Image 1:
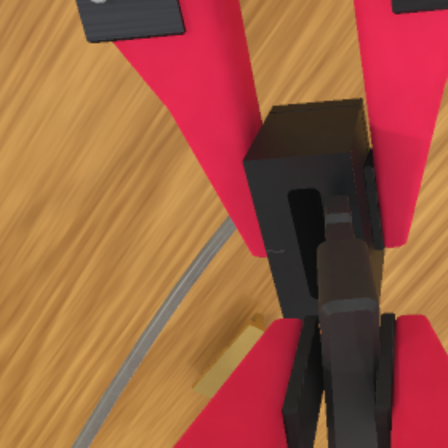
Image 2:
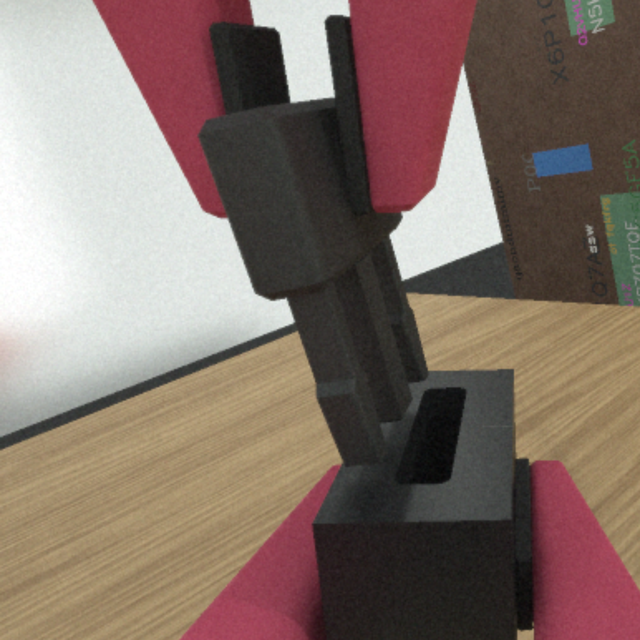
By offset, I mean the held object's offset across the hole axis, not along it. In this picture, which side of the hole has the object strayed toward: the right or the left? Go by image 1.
It has strayed toward the right.

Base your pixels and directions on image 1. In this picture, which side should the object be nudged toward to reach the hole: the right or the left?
It should be nudged toward the left.

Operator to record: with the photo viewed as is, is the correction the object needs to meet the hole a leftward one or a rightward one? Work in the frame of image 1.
Leftward

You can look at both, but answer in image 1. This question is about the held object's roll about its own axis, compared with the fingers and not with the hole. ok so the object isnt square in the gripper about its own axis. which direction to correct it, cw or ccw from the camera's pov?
ccw

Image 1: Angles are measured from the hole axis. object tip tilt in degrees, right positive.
-9

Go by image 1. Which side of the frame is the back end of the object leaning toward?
Right

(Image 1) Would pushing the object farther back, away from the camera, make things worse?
No

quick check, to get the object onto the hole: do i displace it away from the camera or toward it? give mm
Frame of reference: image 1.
away from the camera, 2.8 mm

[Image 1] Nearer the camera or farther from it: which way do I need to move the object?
Farther from it.

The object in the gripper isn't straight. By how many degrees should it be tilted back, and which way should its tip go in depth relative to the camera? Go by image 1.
6°, tip toward the camera

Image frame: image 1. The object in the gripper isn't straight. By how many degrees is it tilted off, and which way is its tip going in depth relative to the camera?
6°, tip away from the camera

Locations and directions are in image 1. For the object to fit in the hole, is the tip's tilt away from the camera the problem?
Yes

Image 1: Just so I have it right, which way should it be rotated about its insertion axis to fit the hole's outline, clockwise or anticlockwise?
Anticlockwise

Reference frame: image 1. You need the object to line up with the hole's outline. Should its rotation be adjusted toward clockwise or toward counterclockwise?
It should be adjusted toward counterclockwise.

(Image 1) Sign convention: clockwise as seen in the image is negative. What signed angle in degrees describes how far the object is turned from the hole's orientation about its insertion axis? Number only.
-7
